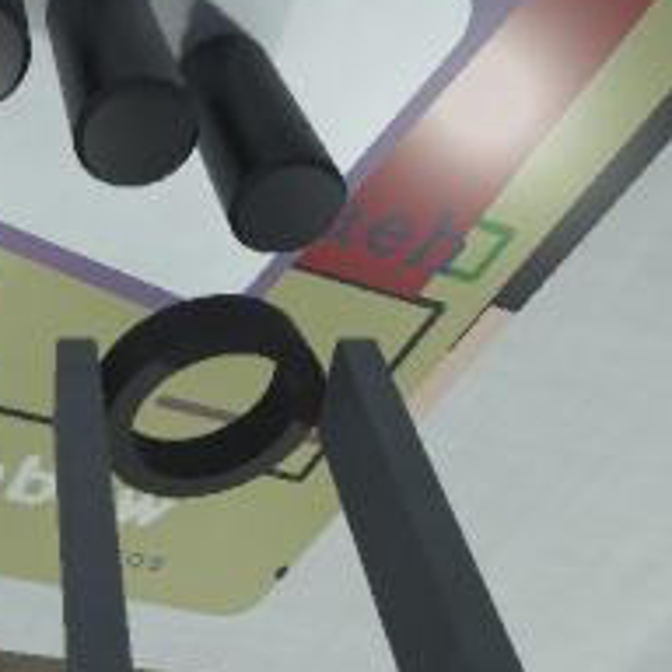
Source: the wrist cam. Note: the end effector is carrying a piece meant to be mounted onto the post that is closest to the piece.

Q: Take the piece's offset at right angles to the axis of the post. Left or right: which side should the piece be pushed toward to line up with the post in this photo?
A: right
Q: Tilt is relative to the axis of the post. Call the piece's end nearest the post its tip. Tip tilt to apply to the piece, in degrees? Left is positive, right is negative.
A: -7°
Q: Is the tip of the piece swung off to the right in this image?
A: No.
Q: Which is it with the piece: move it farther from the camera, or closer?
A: Move it closer to the camera, 7.7 mm.
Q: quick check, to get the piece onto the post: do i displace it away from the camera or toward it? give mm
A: toward the camera, 7.7 mm
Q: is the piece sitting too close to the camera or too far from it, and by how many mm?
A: too far from the camera, 7.7 mm
